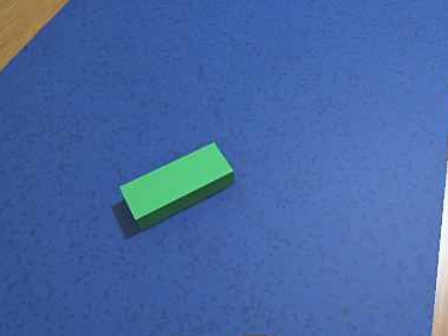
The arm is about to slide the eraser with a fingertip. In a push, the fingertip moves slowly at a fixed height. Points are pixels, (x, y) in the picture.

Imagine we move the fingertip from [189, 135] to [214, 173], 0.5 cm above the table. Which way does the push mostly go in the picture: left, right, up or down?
down

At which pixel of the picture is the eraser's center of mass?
[178, 184]

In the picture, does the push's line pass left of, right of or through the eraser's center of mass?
Right of it

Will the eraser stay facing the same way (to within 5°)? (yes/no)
no
